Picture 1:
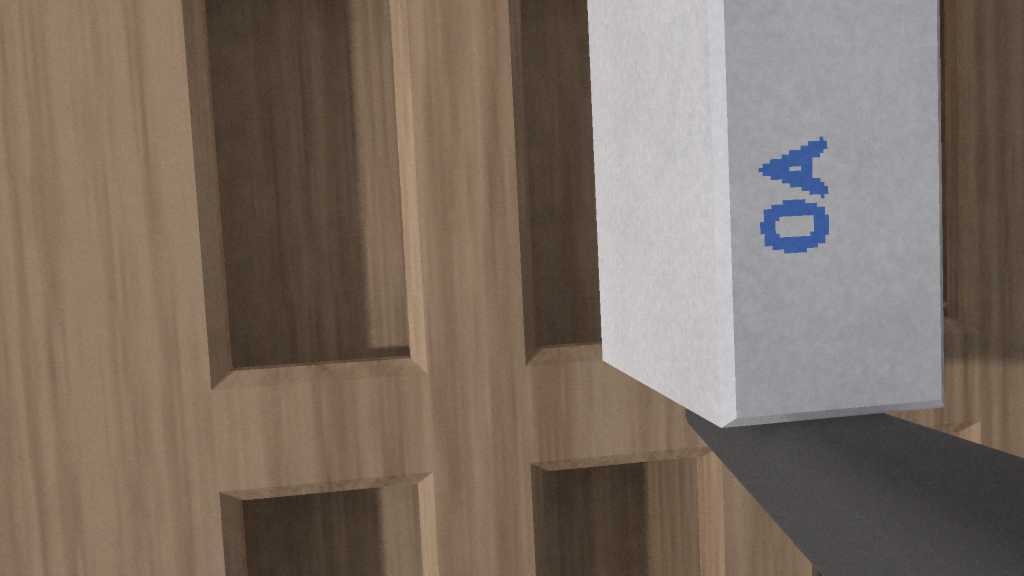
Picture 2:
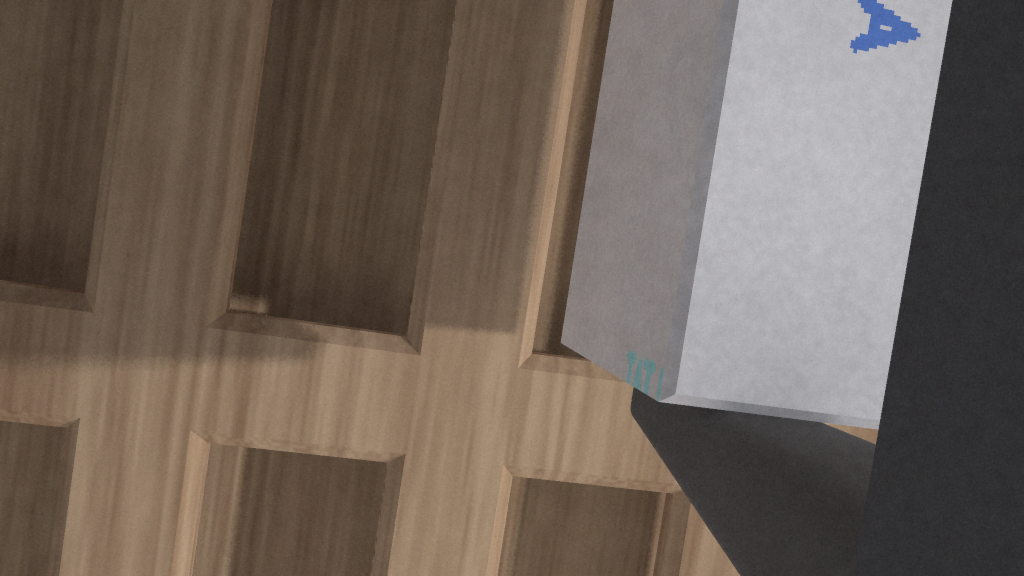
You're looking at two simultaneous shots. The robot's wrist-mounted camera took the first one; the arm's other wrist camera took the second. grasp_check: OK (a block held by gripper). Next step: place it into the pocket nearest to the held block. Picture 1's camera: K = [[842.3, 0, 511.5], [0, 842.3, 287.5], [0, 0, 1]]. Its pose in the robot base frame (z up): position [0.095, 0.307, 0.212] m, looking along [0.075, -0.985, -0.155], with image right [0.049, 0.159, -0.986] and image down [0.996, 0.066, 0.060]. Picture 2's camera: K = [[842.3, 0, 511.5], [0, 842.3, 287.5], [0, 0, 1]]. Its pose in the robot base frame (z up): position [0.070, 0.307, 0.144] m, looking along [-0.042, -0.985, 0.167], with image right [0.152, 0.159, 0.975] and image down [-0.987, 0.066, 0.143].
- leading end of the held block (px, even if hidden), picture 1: [669, 142]
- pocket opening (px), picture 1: [615, 142]
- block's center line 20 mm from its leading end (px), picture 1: [740, 121]
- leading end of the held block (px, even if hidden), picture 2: [669, 142]
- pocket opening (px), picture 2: [649, 167]
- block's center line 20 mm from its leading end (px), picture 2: [740, 121]
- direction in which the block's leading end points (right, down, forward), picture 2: [-0.16, -0.07, 0.99]
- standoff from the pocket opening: 14.3 mm
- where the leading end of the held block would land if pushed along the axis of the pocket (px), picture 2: [633, 153]
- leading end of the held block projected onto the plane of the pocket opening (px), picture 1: [633, 153]
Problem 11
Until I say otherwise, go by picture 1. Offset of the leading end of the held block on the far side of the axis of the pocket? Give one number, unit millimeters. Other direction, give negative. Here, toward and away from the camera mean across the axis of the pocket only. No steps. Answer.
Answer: 2.0
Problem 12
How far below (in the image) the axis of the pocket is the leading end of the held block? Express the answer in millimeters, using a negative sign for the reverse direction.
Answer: 2.2
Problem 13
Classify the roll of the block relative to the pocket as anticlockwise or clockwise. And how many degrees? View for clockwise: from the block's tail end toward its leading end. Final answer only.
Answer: 0°
